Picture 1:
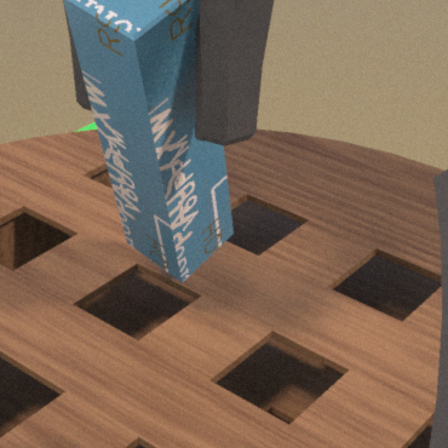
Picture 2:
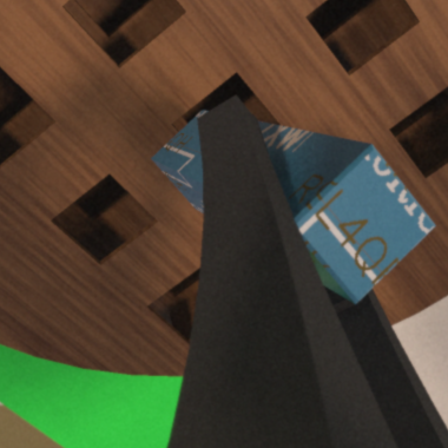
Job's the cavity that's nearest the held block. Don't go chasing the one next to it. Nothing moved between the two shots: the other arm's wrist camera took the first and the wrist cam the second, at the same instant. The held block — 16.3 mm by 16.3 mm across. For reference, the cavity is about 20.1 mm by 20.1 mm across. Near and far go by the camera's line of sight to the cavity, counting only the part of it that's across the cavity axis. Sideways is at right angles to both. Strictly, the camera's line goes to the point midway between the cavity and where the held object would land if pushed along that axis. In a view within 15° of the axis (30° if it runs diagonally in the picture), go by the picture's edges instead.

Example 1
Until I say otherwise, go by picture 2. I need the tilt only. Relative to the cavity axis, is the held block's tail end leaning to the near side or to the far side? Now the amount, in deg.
15° to the near side

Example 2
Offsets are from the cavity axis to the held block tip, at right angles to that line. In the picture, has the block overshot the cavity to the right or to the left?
It has overshot to the left.

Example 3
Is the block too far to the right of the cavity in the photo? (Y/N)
N

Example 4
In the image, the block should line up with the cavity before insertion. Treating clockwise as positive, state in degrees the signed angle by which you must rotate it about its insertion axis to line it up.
-2°

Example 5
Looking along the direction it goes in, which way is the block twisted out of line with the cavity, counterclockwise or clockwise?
It's twisted 2° clockwise out of line.
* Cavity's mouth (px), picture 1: (137, 299)
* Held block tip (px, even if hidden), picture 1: (180, 239)
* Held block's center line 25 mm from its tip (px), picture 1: (167, 167)
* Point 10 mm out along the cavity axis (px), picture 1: (134, 262)
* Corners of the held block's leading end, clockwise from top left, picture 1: (131, 244), (179, 200), (230, 235), (182, 281)
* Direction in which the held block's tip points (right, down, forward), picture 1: [0.02, 0.58, 0.81]
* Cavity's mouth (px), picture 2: (227, 125)
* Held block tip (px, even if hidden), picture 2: (198, 159)
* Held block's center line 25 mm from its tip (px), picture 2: (240, 176)
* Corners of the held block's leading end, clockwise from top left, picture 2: (153, 158), (201, 113), (241, 160), (194, 205)
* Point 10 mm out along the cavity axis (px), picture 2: (238, 143)
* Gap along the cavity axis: 13.7 mm
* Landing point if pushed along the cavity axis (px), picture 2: (186, 133)
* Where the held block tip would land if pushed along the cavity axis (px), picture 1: (183, 290)
